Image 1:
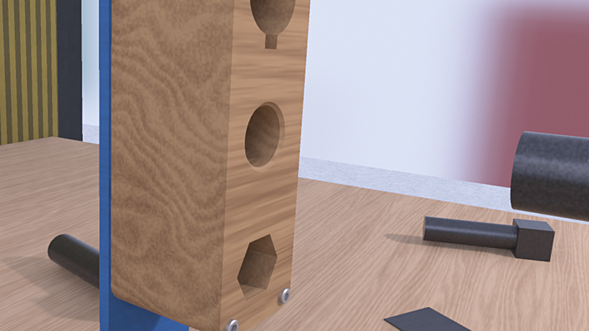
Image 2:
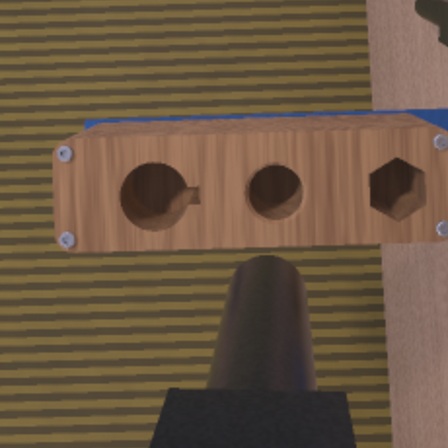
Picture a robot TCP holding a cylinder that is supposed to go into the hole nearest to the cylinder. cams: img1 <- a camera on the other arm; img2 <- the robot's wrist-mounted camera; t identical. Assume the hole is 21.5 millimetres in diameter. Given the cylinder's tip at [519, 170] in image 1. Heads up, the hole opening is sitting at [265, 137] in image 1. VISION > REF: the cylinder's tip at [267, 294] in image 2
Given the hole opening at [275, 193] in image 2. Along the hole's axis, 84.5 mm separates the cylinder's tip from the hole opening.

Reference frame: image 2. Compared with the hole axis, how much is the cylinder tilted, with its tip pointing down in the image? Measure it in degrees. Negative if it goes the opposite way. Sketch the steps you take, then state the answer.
Tip at [267, 294]
50 mm back along its center line: [261, 395]
If it were straight, that would be at [269, 399]
The difference has a component of 4.0 px up in the image
At about 5.51 px/mm, that's 4.0 / 5.51 = 0.7 mm
Its tail end leans asin(0.7 / 50) = 1° that way, so its tip points down in the image
=> +1

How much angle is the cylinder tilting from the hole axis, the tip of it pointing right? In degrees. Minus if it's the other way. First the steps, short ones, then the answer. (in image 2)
Tip at [267, 294]
50 mm back along its center line: [261, 395]
If it were straight, that would be at [269, 399]
The difference has a component of 8.2 px left
At about 5.48 px/mm, that's 8.2 / 5.48 = 1.5 mm
Its tail end leans asin(1.5 / 50) = 2° that way, so its tip points right
=> +2

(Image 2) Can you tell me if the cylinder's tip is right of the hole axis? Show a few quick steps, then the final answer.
Tip at [267, 294], hole at [275, 193]
Gap along the axis ≈ 84.5 mm
Pushed straight in, it lands at [264, 211]
Its miss has a component of 10.9 px left
Scale that way ≈ 2.58 px/mm
Offset = 10.9 / 2.58 = 4.2 mm
=> No

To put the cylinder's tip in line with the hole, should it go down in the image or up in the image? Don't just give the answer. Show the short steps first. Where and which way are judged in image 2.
Tip at [267, 294], hole at [275, 193]
Gap along the axis ≈ 84.5 mm
Pushed straight in, it lands at [264, 211]
Its miss has a component of 18.4 px down in the image
Scale that way ≈ 2.58 px/mm
Offset = 18.4 / 2.58 = 7.1 mm
=> Up
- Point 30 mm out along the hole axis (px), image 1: [343, 150]
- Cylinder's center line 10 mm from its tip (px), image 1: [561, 176]
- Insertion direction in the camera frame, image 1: [-0.85, -0.17, 0.50]
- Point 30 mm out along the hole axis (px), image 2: [277, 213]
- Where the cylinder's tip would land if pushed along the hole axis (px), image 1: [254, 126]

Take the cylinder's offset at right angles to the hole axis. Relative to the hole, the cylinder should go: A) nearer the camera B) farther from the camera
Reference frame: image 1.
B

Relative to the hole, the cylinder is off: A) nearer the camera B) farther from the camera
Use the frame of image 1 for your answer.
A
